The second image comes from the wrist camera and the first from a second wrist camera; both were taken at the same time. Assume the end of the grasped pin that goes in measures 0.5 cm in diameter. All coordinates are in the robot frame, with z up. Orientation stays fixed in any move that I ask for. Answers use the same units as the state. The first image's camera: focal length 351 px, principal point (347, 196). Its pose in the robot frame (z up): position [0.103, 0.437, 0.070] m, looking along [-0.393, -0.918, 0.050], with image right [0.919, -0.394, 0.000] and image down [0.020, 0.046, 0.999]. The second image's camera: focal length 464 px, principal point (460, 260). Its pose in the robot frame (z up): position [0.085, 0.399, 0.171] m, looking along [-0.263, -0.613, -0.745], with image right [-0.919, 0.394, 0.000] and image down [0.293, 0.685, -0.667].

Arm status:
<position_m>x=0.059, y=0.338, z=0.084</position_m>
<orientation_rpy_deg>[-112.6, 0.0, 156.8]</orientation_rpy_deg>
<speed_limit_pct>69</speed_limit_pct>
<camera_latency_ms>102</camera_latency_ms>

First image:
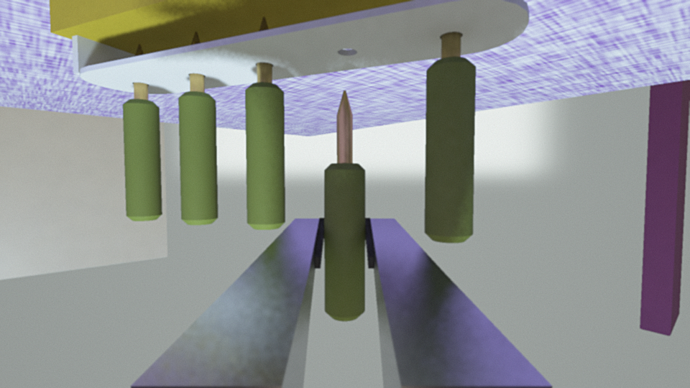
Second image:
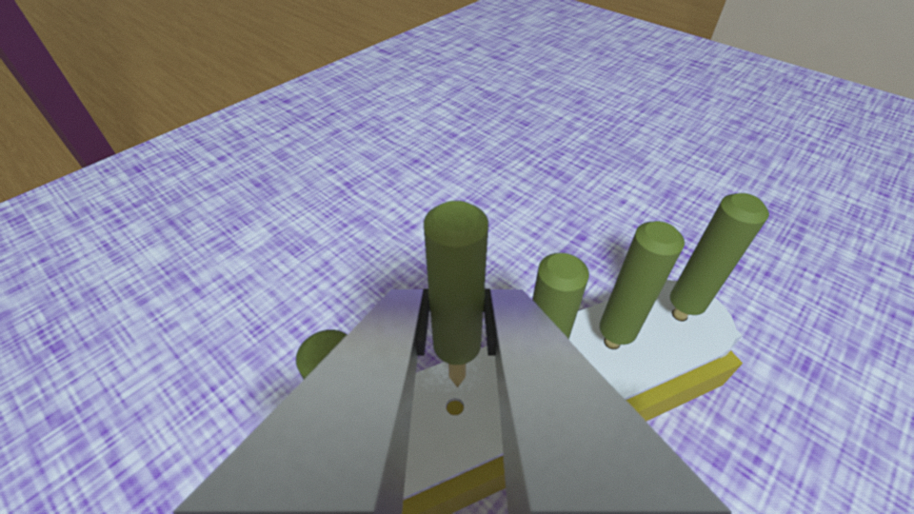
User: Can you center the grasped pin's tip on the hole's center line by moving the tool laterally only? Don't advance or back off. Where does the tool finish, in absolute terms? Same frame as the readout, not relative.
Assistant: x=0.060, y=0.339, z=0.084
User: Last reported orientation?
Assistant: [-112.6, 0.0, 156.8]
